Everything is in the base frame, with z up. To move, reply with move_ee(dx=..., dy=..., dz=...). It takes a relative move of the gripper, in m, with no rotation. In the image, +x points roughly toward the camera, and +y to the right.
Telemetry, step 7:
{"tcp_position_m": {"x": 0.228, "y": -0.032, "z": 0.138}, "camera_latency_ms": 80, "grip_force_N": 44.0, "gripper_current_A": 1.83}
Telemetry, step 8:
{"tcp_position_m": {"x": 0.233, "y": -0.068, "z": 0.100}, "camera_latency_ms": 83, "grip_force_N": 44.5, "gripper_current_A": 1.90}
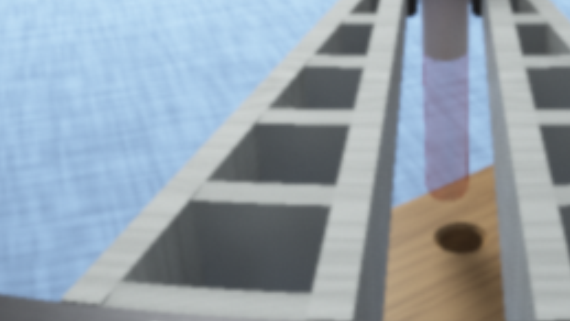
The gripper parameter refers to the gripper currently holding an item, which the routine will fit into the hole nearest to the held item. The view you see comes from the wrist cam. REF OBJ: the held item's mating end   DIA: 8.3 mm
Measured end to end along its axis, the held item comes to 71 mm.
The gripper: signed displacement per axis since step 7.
{"x": 0.005, "y": -0.036, "z": -0.038}
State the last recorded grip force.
44.5 N
